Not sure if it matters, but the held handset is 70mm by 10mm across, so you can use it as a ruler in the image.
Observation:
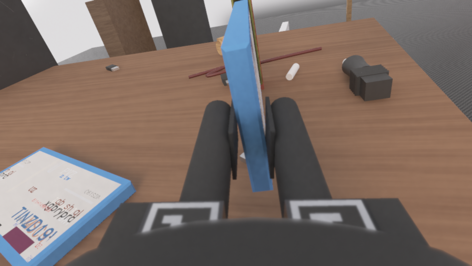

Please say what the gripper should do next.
It's lined up and straight, so push it straight in.
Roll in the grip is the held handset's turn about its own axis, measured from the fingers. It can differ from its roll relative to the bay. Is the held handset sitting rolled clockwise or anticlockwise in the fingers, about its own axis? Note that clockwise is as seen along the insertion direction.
Anticlockwise
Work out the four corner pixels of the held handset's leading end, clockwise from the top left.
[236, 3], [245, 1], [258, 82], [250, 83]
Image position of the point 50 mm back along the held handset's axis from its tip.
[249, 64]
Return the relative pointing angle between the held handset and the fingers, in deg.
0.1 degrees
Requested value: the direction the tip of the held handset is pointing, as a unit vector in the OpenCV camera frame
[0.04, -0.55, 0.84]
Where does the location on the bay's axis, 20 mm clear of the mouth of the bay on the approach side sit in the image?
[248, 51]
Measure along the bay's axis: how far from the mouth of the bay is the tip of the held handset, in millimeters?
Can't tell exactly when looking along the axis: roughly 0 to 18 mm. A side view would help.
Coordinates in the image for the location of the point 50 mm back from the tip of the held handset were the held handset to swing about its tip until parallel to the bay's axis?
[249, 64]
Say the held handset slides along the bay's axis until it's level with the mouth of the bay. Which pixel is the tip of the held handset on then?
[248, 45]
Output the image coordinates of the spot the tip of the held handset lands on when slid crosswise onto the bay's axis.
[248, 45]
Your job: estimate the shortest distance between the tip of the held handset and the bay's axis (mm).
0 mm
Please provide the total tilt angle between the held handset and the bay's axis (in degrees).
0.1 degrees
